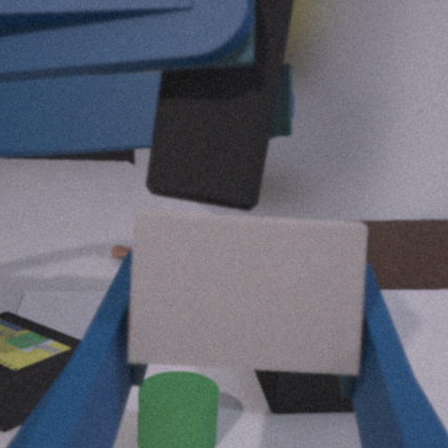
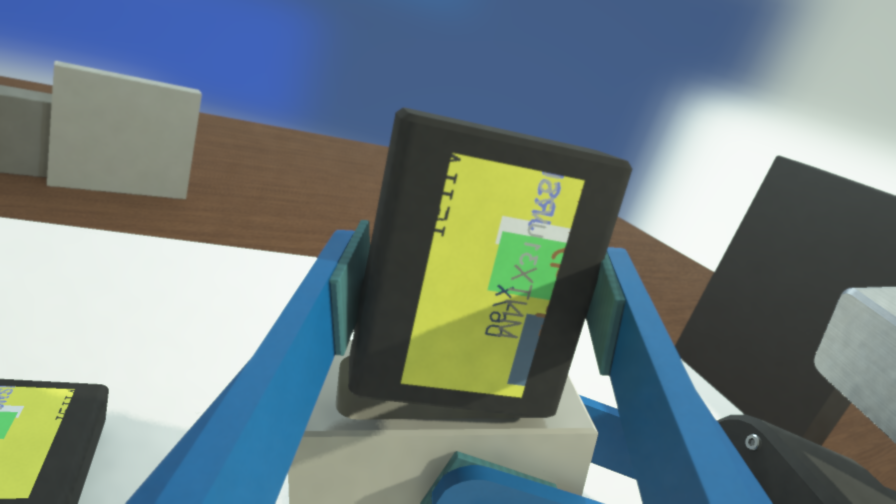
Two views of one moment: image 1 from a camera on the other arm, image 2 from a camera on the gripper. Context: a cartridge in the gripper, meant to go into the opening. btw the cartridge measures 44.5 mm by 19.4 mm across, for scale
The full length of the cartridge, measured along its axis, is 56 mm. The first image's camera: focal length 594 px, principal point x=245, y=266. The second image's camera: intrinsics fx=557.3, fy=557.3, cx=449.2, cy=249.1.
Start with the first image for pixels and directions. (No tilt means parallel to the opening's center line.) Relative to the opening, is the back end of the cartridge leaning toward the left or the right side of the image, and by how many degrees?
Toward the right side, 7 degrees
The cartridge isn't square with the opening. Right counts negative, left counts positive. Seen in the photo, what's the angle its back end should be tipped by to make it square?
7°
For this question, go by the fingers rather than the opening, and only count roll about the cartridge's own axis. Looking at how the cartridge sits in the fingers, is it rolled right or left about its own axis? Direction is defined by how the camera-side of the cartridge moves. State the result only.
right
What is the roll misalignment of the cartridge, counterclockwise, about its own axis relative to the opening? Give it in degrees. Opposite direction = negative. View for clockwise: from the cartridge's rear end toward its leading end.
1
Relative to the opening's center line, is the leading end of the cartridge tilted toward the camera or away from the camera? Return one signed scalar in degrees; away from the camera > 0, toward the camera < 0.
9
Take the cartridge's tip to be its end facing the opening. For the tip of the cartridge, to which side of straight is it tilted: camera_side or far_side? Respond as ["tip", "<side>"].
["tip", "far_side"]
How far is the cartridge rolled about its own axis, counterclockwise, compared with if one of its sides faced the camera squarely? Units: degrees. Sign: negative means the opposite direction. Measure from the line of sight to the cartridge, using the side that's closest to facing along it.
-3
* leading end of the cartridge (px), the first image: x=208, y=192
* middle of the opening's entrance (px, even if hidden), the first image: x=243, y=219
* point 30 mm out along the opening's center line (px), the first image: x=251, y=69
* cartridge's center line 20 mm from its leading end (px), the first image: x=224, y=91
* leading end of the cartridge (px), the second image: x=449, y=386
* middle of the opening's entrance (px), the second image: x=443, y=383
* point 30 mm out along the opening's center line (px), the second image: x=456, y=268
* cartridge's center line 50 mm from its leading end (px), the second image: x=505, y=161
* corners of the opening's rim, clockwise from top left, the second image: x=340, y=353, x=532, y=354, x=559, y=417, x=333, y=419
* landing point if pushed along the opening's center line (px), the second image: x=447, y=404
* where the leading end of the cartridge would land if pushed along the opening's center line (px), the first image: x=207, y=217
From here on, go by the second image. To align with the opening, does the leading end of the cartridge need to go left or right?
left
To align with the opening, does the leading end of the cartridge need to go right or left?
left
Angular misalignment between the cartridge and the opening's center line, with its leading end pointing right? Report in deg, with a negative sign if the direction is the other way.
-7
